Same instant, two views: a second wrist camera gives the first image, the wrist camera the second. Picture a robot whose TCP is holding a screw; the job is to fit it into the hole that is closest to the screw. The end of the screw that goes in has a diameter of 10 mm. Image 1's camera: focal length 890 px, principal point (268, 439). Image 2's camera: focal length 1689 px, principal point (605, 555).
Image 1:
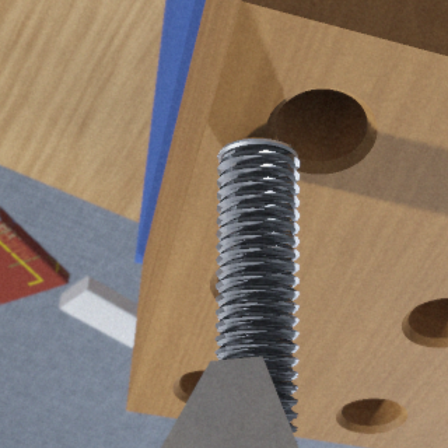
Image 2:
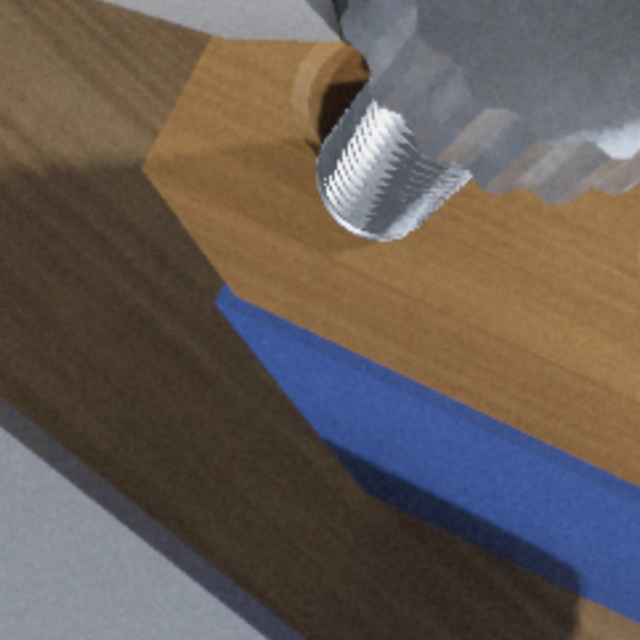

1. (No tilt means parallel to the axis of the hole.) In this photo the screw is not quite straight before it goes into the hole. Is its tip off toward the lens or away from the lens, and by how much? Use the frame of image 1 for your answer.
Toward the lens, 22°

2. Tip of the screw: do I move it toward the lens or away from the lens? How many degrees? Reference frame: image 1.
Away from the lens, 22°

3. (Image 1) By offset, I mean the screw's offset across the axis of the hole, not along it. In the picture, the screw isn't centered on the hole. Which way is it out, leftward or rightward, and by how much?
Leftward, 7.5 mm

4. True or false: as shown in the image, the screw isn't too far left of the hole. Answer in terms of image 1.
False

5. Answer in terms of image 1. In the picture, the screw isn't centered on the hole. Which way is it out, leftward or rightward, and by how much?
Leftward, 7.5 mm

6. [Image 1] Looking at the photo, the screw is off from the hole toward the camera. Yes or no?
No
